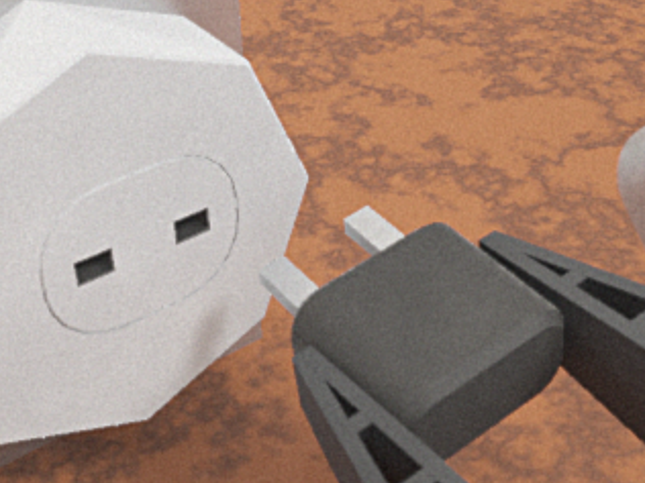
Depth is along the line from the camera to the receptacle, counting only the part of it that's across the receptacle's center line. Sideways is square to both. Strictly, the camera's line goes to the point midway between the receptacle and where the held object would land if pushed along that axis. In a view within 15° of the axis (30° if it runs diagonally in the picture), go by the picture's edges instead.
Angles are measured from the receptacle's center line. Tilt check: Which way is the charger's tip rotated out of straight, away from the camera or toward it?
The tip is rotated 3° toward the camera.

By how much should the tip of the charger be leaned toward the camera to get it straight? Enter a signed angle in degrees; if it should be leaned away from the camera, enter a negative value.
-3°

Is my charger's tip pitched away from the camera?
No.

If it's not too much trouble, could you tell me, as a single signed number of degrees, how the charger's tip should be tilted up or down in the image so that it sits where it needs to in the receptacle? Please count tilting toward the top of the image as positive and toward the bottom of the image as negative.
-2°

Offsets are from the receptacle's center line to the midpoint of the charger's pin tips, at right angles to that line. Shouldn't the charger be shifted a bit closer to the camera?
Yes

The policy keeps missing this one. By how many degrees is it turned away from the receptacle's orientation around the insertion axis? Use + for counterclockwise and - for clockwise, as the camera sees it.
8°

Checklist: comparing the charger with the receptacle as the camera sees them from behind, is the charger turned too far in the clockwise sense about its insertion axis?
No

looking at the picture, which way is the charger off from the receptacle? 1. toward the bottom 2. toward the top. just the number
2

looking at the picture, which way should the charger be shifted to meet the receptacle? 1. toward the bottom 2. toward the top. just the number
1
